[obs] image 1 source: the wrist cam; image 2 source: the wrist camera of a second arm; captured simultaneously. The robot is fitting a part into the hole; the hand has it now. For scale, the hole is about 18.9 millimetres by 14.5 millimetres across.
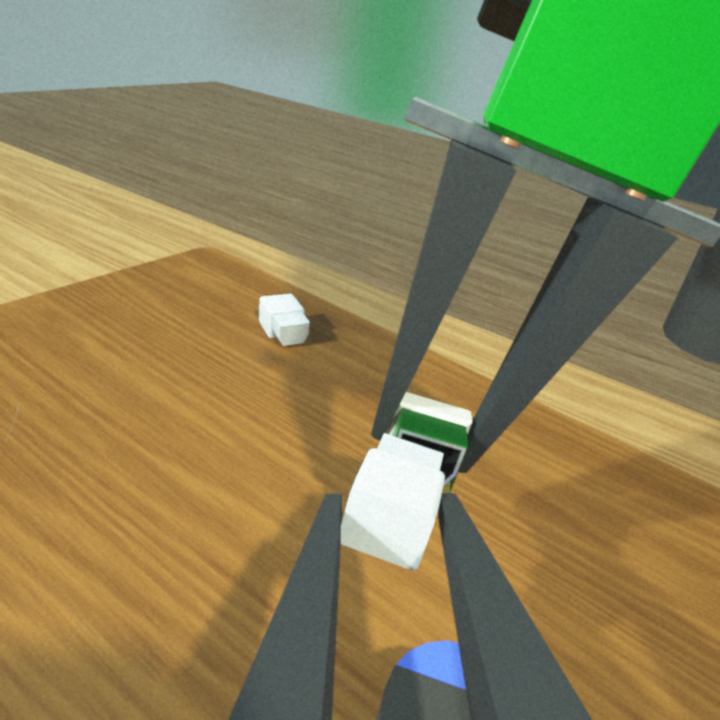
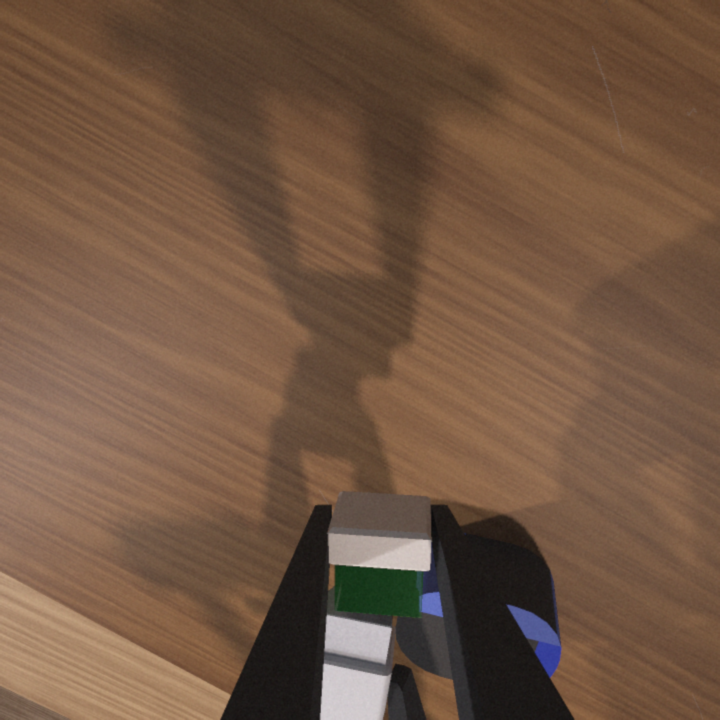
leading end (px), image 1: [407, 462]
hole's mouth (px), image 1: [425, 461]
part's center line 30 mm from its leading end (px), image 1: [387, 522]
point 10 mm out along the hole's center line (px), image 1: [424, 478]
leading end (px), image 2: [359, 601]
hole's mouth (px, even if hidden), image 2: [380, 593]
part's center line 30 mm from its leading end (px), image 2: [347, 687]
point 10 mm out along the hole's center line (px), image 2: [379, 624]
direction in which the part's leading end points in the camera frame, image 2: [0.12, -0.95, -0.30]
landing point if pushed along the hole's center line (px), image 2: [360, 590]
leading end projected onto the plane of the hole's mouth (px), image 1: [408, 456]

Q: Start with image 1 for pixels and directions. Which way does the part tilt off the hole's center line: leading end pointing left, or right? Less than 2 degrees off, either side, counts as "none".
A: right

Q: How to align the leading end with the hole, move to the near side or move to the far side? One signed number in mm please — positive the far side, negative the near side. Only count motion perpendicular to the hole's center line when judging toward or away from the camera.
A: 1.0

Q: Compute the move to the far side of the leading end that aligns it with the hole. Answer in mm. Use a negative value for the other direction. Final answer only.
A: 1.0

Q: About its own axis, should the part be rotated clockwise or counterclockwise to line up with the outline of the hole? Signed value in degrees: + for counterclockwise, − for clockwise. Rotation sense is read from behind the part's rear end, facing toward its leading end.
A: -1

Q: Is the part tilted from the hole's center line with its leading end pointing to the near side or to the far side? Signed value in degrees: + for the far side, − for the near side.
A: -1

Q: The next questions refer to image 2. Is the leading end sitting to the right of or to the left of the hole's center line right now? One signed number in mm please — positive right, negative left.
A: -5.4

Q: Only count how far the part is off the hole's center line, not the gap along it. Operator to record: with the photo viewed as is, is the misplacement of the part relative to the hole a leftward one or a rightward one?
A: Leftward

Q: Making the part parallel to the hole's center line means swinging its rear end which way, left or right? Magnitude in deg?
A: right, 7 degrees
